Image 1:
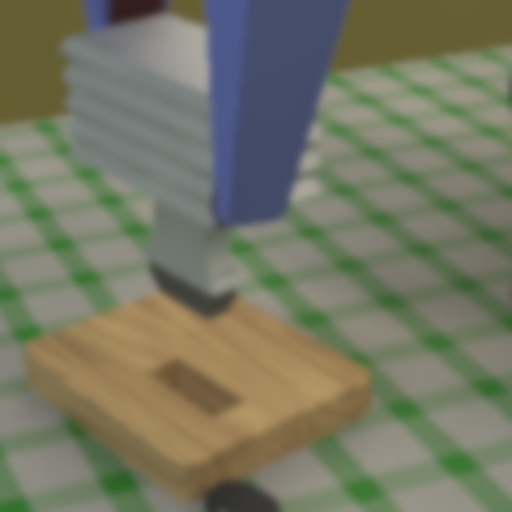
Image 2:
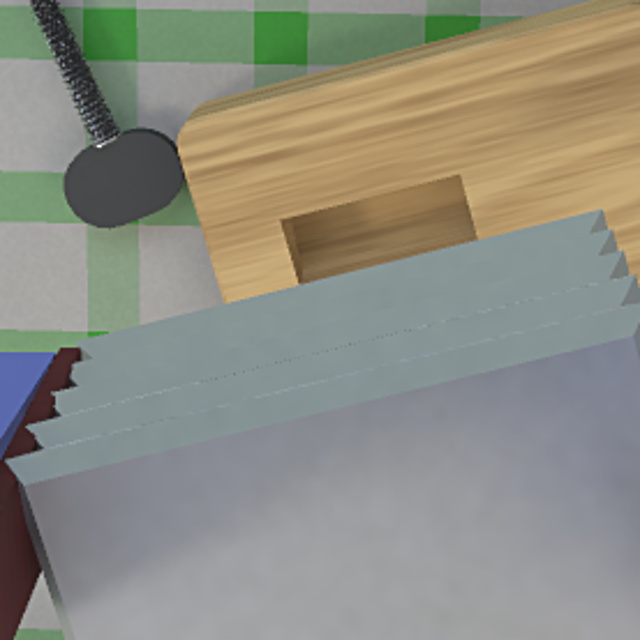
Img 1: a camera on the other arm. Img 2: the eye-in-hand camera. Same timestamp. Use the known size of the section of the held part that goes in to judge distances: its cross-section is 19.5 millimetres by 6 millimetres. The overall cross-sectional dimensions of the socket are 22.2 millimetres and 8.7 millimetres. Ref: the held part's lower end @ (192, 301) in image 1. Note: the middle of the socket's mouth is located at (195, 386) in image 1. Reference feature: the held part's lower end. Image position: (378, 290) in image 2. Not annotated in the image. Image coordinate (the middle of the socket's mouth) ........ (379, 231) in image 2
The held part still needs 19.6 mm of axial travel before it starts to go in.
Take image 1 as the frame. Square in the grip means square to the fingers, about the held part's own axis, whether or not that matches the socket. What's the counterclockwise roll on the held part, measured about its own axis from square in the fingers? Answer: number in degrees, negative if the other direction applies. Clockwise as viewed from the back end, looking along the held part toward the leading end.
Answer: +16
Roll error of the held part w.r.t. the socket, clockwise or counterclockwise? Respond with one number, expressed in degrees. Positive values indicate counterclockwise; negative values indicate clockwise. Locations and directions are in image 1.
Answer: 0
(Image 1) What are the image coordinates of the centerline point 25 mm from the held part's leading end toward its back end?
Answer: (189, 183)
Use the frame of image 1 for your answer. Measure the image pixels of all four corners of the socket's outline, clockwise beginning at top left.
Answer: (145, 372), (178, 358), (246, 401), (213, 417)
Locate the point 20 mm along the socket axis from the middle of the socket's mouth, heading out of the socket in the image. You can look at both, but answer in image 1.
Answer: (193, 300)
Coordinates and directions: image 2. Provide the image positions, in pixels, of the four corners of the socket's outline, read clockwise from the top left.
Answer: (279, 220), (460, 174), (478, 242), (299, 287)
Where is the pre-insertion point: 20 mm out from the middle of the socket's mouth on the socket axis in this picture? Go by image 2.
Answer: (376, 292)
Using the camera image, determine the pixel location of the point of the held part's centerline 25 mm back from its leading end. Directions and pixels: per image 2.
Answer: (374, 396)
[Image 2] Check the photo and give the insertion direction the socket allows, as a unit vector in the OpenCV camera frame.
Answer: [0.02, -0.16, 0.99]
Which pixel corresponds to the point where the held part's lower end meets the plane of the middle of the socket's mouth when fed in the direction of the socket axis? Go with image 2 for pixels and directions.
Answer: (380, 230)
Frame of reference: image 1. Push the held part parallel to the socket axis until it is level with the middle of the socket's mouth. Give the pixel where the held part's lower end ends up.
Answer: (194, 386)
